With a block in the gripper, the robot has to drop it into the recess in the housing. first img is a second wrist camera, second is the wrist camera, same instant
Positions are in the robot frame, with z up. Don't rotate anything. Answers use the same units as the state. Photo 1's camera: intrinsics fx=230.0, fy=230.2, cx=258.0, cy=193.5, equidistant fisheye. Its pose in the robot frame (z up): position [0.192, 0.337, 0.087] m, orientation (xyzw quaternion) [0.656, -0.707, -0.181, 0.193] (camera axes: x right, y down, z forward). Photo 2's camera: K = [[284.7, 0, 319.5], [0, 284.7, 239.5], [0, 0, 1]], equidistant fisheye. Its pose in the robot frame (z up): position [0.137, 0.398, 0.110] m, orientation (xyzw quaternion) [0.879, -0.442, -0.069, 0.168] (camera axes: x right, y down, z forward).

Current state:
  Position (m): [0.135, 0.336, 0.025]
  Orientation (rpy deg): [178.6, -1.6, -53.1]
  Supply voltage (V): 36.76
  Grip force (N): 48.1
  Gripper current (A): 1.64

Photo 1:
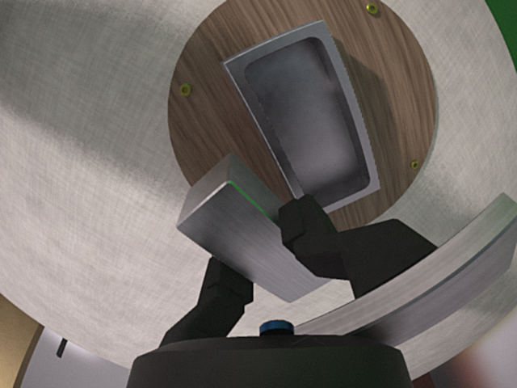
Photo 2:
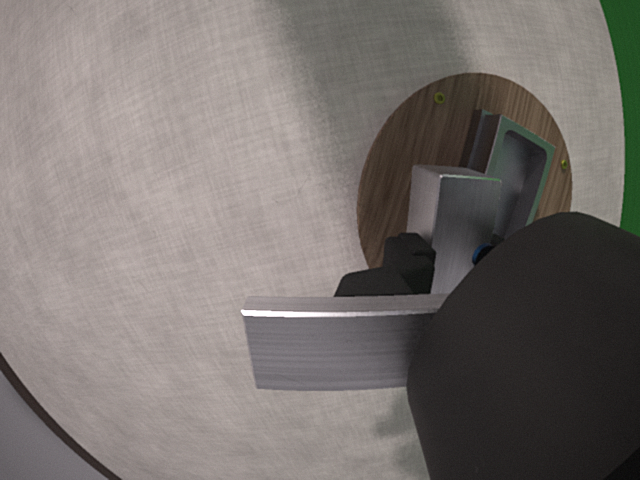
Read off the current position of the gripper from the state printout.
[0.135, 0.336, 0.025]

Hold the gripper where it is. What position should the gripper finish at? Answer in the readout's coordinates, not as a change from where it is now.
[0.135, 0.336, 0.025]

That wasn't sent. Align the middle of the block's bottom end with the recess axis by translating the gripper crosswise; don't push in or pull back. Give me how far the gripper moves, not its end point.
[0.034, -0.023, 0.000]
